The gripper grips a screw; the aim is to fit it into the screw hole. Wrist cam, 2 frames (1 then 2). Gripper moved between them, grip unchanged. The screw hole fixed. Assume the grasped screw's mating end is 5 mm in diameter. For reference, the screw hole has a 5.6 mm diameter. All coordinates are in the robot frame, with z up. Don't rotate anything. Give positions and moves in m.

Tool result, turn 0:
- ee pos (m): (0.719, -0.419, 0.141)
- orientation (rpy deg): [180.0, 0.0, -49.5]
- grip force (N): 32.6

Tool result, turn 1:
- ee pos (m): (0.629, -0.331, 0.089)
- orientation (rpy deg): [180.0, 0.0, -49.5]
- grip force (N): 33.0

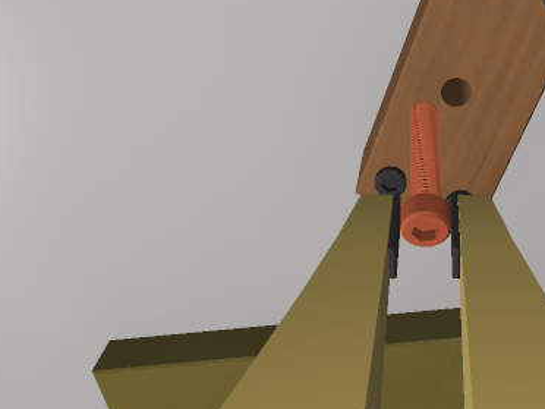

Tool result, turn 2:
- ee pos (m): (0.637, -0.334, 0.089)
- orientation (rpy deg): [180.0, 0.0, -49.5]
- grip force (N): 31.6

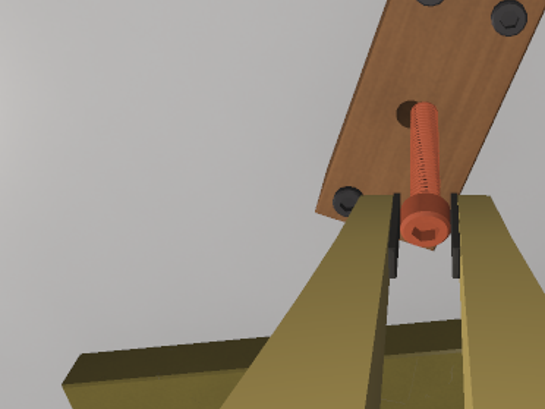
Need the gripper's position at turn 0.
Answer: (0.719, -0.419, 0.141)
